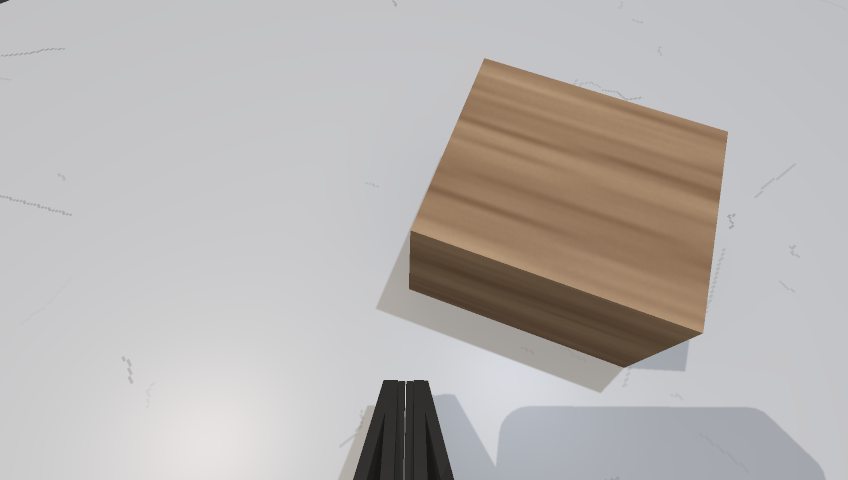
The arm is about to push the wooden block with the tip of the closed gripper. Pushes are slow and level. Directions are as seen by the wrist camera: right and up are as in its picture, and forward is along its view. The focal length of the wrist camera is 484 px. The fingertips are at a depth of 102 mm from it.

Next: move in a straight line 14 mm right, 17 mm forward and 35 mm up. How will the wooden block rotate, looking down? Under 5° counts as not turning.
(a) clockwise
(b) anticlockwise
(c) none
a
